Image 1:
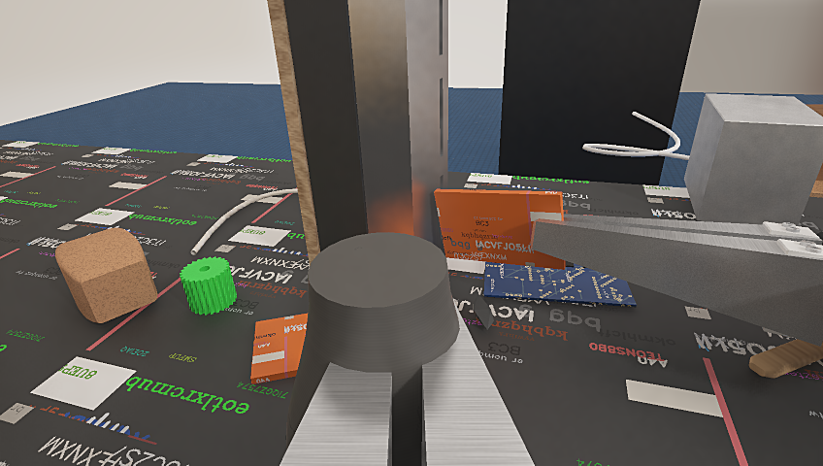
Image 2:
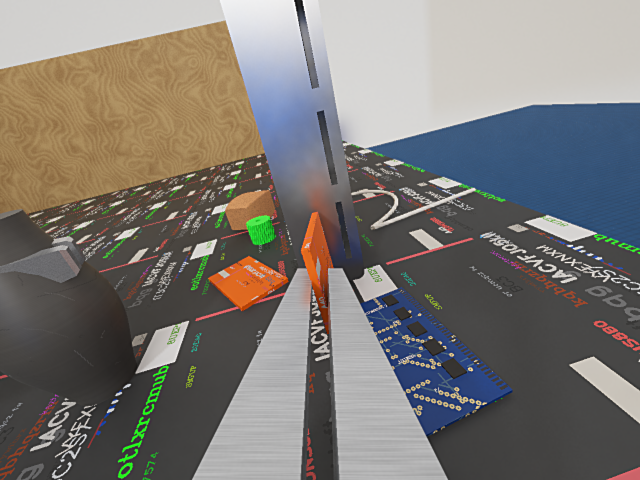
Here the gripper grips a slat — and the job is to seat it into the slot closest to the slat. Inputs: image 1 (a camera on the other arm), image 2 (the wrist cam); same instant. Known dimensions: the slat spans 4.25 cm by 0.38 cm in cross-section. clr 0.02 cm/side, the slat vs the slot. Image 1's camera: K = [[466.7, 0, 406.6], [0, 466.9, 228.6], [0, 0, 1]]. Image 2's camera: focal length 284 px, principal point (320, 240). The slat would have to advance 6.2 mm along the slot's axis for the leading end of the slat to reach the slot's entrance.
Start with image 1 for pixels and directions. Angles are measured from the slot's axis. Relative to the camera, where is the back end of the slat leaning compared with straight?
Toward the camera
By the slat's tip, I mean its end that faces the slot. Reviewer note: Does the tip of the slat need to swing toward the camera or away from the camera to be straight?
The tip needs to swing 5° toward the camera.
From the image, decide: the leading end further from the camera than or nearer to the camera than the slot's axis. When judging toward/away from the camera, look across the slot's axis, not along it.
Nearer
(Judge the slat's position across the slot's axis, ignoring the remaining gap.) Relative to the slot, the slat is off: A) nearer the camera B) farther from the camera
A
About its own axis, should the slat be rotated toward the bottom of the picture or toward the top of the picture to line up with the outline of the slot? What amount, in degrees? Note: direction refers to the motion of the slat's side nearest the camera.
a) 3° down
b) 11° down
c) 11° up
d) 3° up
d
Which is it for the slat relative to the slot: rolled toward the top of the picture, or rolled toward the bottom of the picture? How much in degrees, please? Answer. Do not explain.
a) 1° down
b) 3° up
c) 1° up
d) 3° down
d
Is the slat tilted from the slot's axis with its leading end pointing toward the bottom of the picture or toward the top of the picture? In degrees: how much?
Down, 7°
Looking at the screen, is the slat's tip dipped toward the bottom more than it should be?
Yes
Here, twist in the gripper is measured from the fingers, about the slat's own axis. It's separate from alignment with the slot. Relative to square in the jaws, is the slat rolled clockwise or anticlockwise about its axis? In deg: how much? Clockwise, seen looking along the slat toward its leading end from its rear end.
Anticlockwise, 15°
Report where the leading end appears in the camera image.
(441, 224)
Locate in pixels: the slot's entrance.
(441, 209)
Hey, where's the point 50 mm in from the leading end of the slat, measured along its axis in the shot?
(527, 229)
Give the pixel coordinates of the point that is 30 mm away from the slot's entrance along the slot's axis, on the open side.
(489, 217)
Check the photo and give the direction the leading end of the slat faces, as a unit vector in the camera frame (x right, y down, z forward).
[-0.86, -0.06, 0.50]
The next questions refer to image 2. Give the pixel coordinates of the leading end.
(323, 242)
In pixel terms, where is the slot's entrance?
(343, 231)
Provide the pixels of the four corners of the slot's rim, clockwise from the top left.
(335, 202), (341, 201), (352, 257), (346, 258)
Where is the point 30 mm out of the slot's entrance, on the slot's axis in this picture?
(347, 253)
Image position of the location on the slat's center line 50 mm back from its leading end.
(320, 275)
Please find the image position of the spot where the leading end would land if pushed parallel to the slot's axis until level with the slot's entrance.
(323, 238)
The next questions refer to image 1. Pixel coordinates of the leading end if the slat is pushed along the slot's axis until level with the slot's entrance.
(431, 222)
